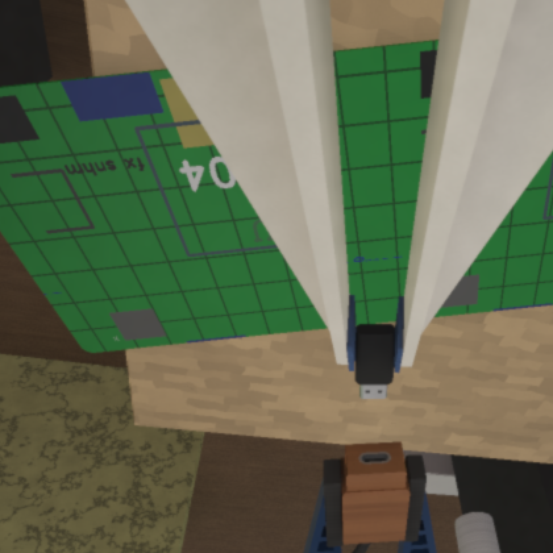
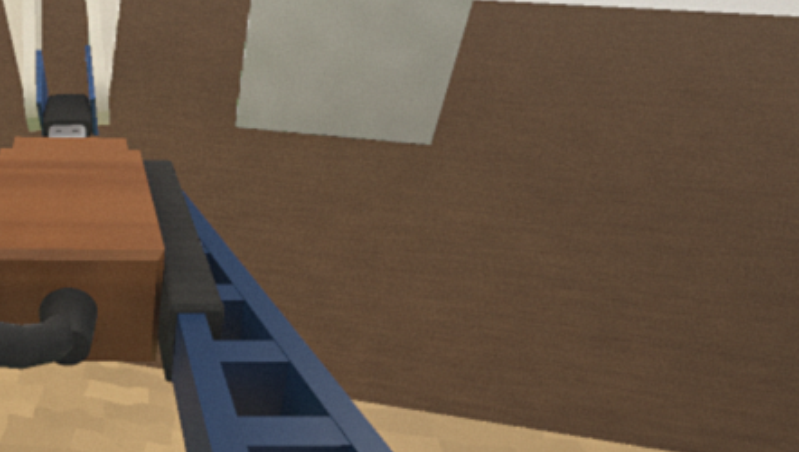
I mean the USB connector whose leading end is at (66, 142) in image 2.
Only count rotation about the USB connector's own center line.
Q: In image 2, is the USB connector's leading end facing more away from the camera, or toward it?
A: toward

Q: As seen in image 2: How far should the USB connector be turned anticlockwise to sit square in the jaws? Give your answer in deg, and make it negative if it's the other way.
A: 4
